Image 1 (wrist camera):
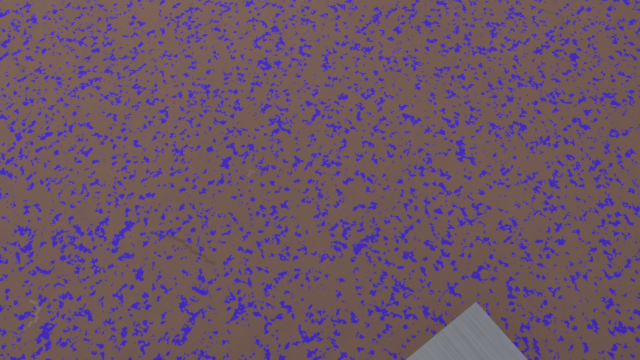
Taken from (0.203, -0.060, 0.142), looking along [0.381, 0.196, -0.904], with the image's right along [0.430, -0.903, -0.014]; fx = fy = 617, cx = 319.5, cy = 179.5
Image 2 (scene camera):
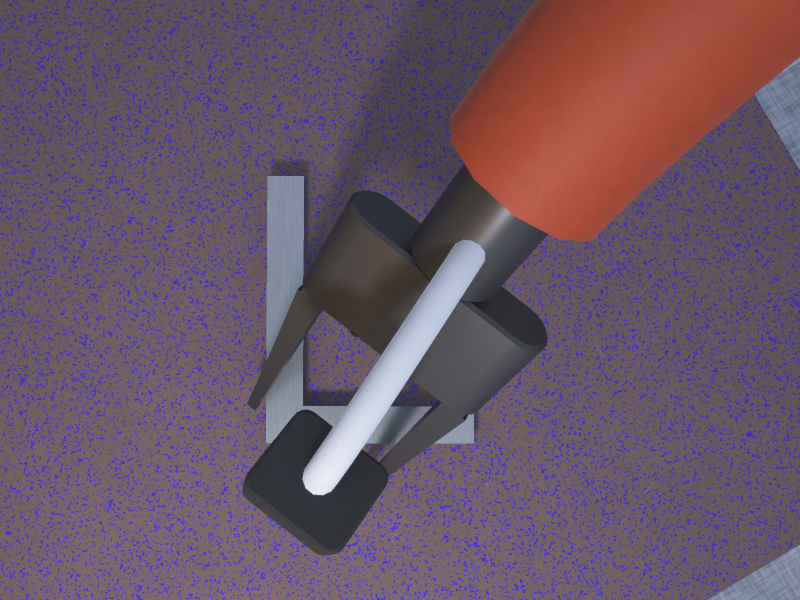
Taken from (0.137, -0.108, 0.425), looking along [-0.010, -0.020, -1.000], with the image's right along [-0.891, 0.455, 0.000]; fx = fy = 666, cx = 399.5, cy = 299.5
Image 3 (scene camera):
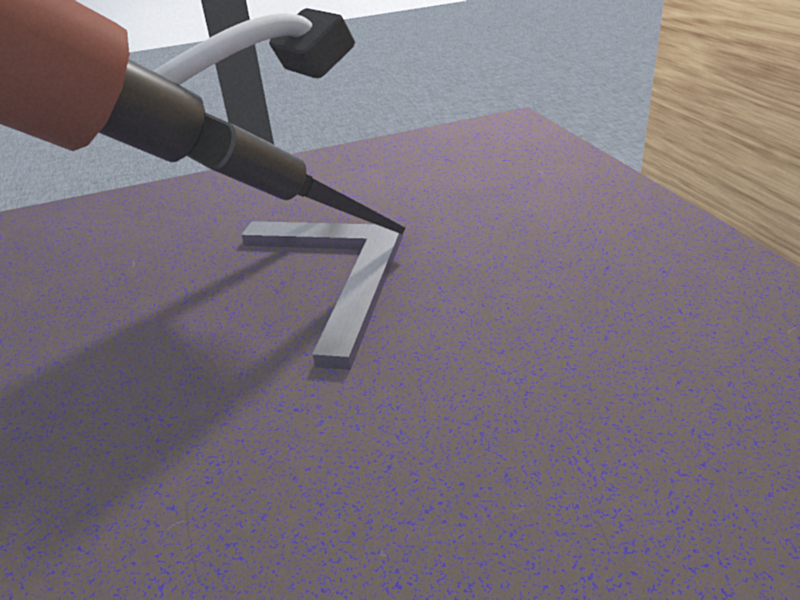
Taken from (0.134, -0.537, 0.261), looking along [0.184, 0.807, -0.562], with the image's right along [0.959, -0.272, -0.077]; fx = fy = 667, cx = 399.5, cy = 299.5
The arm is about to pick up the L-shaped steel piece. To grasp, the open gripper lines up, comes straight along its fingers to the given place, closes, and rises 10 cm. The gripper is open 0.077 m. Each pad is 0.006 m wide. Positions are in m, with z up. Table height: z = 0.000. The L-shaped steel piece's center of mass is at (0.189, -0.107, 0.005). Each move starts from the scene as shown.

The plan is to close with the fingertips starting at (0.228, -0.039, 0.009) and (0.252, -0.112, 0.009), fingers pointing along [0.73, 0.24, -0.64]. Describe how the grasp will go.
It slips out of the fingers as they lift.

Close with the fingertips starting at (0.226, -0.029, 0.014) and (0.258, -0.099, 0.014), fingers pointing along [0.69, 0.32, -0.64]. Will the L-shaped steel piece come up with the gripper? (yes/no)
no

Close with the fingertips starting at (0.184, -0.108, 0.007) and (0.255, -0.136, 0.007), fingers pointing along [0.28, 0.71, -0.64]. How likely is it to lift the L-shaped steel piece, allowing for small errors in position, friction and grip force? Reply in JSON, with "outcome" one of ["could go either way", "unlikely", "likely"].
{"outcome": "likely"}
